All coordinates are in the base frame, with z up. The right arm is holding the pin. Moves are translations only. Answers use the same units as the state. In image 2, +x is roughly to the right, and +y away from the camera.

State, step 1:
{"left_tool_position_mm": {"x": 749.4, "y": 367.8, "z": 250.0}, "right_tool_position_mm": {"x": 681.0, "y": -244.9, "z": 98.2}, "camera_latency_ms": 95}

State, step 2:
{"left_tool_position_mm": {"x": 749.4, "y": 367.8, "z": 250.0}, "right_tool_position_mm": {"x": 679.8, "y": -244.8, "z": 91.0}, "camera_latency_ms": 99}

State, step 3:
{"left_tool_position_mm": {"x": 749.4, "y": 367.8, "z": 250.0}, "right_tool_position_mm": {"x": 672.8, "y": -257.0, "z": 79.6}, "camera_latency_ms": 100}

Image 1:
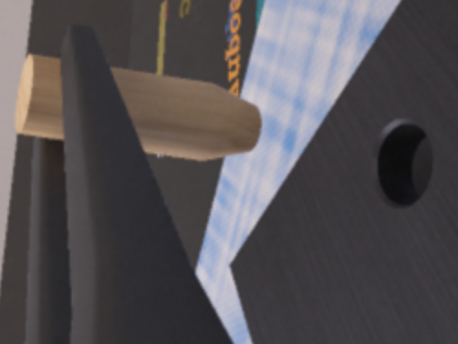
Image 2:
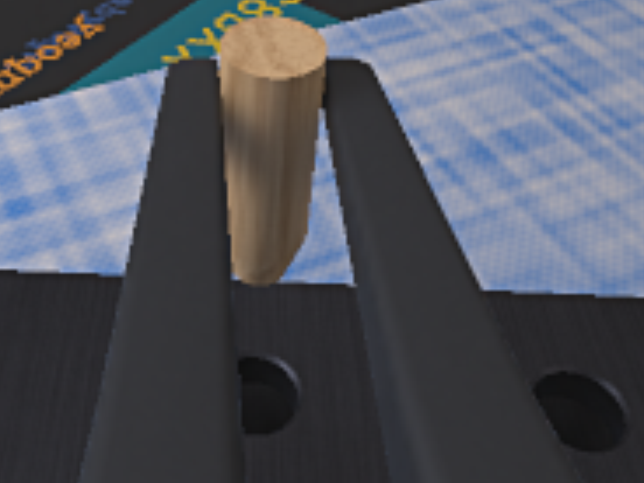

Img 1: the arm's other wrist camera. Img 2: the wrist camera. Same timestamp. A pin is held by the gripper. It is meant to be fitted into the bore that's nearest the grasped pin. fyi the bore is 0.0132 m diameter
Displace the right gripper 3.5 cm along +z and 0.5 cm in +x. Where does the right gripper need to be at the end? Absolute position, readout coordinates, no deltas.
{"x": 677.8, "y": -257.0, "z": 114.6}
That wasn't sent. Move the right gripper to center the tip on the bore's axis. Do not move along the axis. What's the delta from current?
{"x": 0.3, "y": -3.5, "z": 0.0}
